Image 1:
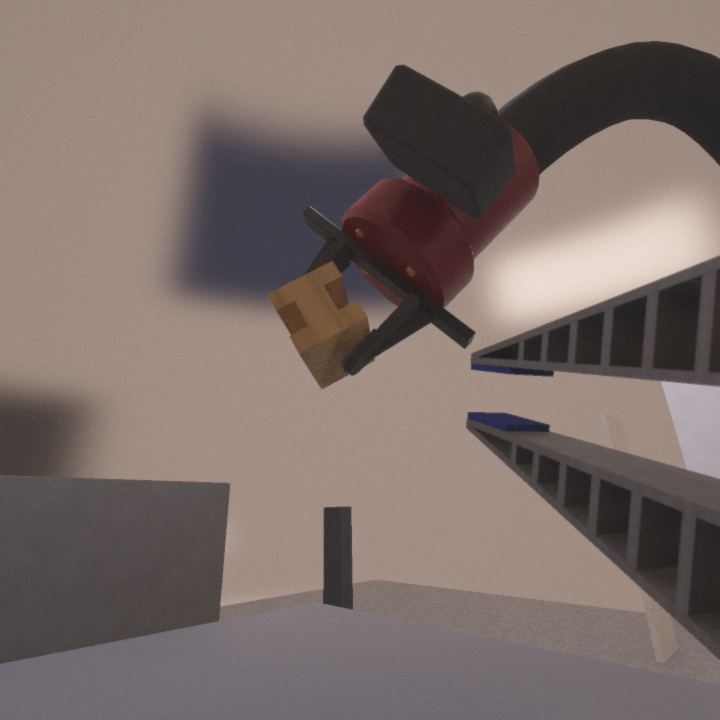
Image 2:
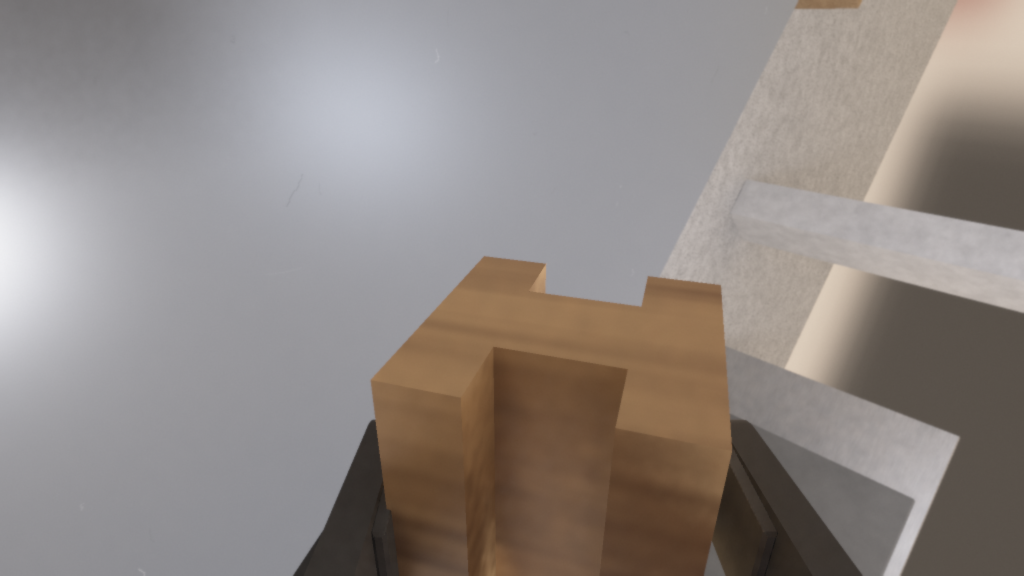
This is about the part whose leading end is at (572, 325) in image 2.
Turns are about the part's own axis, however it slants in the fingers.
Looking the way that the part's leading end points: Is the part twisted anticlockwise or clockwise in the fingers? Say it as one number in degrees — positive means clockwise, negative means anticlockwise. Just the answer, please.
-18

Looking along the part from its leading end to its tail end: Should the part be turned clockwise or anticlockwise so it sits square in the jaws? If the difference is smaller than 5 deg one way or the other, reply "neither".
Anticlockwise

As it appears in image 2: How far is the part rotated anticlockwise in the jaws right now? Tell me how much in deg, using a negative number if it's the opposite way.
-18

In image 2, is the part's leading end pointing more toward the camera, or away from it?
Toward

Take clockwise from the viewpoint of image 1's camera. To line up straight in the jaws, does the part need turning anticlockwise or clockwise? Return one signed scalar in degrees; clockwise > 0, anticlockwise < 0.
-18
